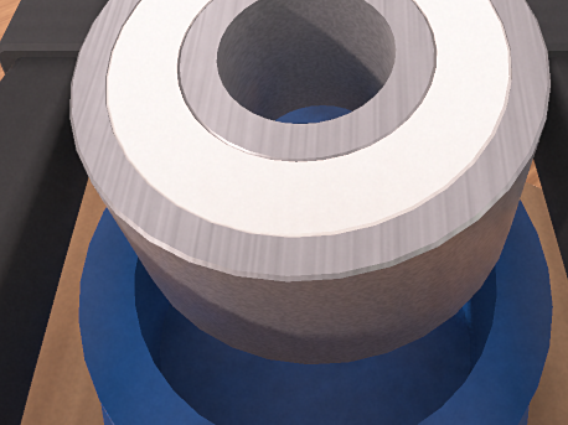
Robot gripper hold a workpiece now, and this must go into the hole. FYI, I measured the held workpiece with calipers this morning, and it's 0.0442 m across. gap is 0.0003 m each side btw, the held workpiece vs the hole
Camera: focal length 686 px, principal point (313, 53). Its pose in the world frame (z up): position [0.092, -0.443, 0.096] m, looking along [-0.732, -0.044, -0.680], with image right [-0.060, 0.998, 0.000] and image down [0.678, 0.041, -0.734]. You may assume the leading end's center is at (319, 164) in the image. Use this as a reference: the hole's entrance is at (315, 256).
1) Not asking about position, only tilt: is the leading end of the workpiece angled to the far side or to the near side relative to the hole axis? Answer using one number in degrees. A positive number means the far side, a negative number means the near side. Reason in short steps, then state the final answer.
If it were straight, the workpiece would be seen about 38° from end-on
It's seen about 31° from end-on
Its rear end leans 38 - 31 = 7° to the near side, so its leading end points to the far side
Answer: 7
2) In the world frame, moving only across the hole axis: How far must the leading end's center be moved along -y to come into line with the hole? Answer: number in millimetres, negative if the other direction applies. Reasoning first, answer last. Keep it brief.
Move right ≈ -0.4 mm, along [-0.05, 1.00, 0.00]
Move to the far side ≈ -3.8 mm, along [-1.00, -0.05, 0.00]
y: -0.4 × 1.0 + -3.8 × -0.05 = -0.2 mm
Answer: 0.2
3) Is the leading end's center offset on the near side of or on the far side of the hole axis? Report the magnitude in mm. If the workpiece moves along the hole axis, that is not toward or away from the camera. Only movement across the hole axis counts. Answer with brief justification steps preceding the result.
Leading end at (319, 164), hole at (315, 256)
Gap along the axis ≈ 13.7 mm
Pushed straight in, it lands at (319, 229)
Its miss has a component of 26.4 px to the far side
Scale that way ≈ 6.9 px/mm
Offset = 26.4 / 6.9 = 3.8 mm
Answer: far side, 3.8 mm
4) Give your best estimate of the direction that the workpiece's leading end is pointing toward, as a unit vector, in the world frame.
[-0.12, 0.06, -0.99]
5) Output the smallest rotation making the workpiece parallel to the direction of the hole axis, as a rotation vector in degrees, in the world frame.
[-4, -7, 0]
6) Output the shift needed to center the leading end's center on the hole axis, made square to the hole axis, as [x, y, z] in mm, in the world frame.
[3.8, -0.2, 0.0]
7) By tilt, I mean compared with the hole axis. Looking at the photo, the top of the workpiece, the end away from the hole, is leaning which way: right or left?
left
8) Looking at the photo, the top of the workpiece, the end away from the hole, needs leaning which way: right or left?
right
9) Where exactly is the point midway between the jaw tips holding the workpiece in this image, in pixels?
(313, 9)
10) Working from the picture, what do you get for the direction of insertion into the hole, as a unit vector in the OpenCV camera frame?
[0.00, 0.73, 0.68]
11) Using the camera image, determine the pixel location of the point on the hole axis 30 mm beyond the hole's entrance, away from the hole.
(315, 90)
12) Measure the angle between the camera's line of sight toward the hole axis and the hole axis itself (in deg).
31°
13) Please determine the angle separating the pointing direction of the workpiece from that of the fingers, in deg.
83°
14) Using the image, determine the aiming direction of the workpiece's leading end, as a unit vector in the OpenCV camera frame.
[0.07, 0.65, 0.76]
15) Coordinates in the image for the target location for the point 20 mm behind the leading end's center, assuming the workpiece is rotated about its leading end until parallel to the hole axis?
(320, 34)
